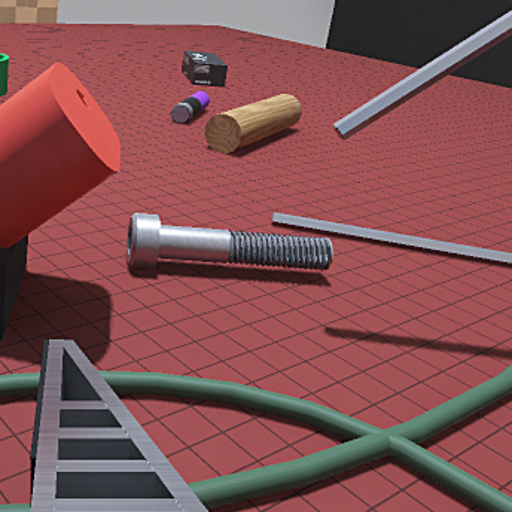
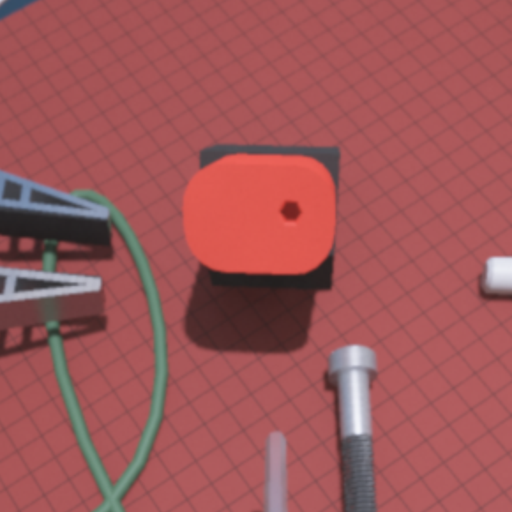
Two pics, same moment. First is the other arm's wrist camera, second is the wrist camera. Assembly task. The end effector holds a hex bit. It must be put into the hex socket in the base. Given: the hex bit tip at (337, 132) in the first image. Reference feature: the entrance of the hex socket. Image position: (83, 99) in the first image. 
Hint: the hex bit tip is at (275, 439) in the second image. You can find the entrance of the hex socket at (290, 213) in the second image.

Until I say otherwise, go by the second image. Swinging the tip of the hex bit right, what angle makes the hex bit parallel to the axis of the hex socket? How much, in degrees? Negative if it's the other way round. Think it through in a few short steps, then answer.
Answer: Tip at (275, 439)
20 mm back along its center line: (275, 484)
If it were straight, that would be at (268, 481)
The difference has a component of 6.9 px right
At about 4.7 px/mm, that's 6.9 / 4.7 = 1.5 mm
Its tail end leans asin(1.5 / 20) = 4° that way, so its tip points left
Answer: +4
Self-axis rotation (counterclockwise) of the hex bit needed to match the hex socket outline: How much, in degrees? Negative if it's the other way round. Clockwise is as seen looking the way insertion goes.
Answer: -2
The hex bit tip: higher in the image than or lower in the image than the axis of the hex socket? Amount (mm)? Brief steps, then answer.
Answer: Tip at (275, 439), hex socket at (290, 213)
Gap along the axis ≈ 44.3 mm
Pushed straight in, it lands at (287, 372)
Its miss has a component of 158.9 px down in the image
Scale that way ≈ 3.68 px/mm
Offset = 158.9 / 3.68 = 43.2 mm
Answer: lower, 43.2 mm
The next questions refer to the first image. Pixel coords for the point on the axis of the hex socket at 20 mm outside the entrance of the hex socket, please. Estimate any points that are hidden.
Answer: (151, 49)
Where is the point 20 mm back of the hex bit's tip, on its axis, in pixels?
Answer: (412, 85)
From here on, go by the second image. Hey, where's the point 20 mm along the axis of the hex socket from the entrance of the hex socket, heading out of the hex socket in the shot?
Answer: (285, 225)
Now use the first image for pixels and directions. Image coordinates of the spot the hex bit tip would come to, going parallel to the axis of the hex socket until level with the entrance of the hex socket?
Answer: (185, 232)
